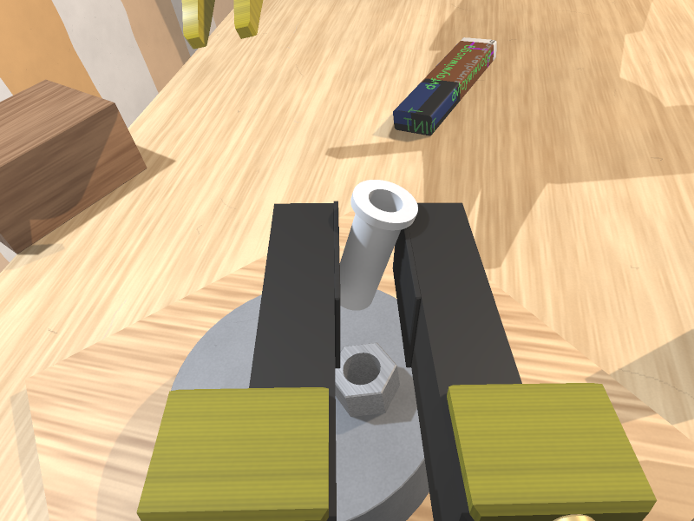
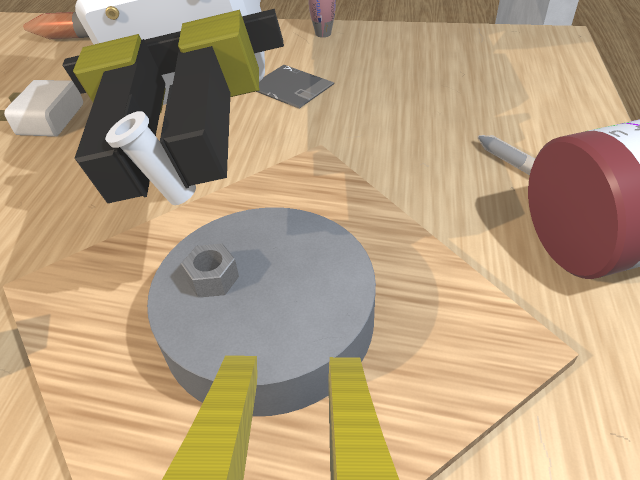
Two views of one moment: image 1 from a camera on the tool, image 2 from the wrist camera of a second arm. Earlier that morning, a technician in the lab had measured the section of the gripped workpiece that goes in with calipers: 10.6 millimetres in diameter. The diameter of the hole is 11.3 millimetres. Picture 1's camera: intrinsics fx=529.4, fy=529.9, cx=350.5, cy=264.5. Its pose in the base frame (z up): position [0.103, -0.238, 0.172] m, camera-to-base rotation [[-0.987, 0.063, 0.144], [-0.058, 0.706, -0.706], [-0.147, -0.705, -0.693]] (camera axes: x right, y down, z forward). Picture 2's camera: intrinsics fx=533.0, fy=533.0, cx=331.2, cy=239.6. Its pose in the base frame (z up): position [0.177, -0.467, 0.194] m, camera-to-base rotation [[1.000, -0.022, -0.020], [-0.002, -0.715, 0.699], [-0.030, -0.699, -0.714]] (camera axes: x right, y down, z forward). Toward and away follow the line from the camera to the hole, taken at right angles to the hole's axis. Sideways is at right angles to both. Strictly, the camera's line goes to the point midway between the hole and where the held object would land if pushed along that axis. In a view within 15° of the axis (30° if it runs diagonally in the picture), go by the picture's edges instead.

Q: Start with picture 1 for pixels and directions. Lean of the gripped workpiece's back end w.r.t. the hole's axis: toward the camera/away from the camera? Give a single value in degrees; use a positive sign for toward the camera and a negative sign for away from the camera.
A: +4
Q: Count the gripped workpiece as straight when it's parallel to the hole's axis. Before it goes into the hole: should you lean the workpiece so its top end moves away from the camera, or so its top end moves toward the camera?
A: away
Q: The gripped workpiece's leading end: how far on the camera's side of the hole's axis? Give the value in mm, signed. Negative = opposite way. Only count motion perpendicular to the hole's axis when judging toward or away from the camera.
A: +1.2
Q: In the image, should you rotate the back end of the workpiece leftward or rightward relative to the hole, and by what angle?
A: Leftward, 22°
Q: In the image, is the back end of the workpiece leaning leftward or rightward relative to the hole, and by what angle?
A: Rightward, 22°
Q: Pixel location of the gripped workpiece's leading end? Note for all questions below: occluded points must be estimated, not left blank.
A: (352, 294)
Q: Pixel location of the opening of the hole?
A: (361, 368)
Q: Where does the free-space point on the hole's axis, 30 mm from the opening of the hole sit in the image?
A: (346, 301)
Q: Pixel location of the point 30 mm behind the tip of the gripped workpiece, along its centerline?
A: (385, 201)
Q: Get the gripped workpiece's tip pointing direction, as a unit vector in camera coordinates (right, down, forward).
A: [-0.23, 0.69, 0.68]
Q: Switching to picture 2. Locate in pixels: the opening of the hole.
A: (207, 260)
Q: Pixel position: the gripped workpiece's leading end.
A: (182, 193)
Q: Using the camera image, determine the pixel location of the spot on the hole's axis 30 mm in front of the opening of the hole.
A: (191, 202)
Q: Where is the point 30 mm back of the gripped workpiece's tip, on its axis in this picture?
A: (125, 127)
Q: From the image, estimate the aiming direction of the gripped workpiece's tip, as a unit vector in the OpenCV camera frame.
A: [0.40, 0.63, 0.67]
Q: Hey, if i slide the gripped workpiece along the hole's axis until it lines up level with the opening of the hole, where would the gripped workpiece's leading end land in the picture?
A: (202, 259)
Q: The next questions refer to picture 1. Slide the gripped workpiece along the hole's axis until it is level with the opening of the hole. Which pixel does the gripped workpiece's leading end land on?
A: (368, 370)
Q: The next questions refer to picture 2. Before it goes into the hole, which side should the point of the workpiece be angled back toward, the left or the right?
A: It should be angled back toward the left.
